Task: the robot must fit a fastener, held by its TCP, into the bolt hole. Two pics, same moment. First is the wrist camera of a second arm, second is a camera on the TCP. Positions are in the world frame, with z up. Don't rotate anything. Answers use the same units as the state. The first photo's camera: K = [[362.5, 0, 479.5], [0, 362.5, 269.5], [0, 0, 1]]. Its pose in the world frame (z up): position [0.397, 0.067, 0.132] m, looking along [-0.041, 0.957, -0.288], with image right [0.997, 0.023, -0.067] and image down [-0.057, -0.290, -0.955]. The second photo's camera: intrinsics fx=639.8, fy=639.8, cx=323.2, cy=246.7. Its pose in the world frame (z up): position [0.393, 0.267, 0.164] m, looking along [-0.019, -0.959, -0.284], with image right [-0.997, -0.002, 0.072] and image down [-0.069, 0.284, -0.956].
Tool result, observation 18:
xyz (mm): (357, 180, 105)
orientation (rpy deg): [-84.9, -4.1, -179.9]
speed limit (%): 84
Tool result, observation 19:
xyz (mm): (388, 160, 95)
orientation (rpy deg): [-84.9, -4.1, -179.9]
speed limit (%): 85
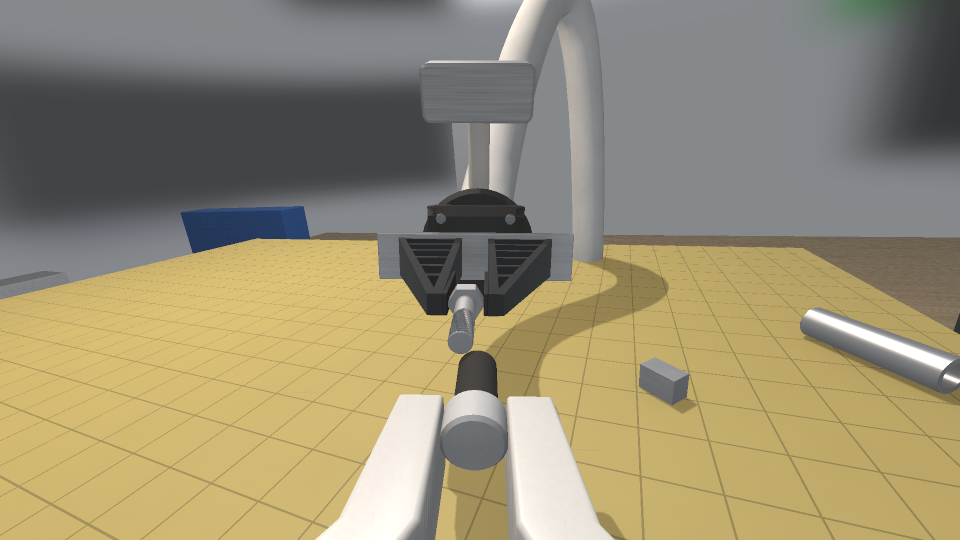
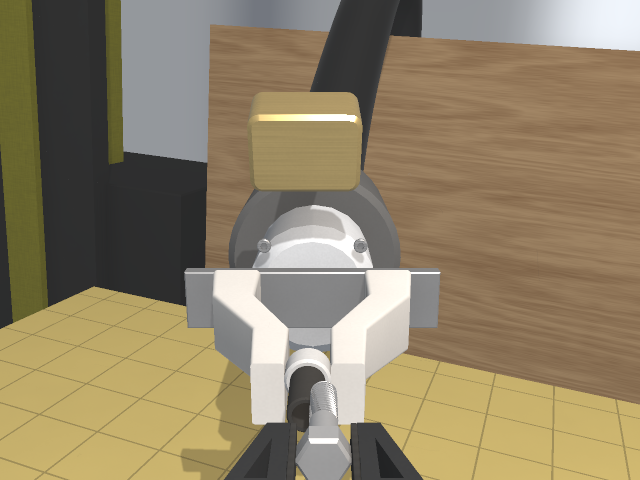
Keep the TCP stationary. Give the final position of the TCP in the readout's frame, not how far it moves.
(388, 160, 95)
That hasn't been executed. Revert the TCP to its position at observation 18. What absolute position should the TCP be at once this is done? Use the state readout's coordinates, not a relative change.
(357, 180, 105)
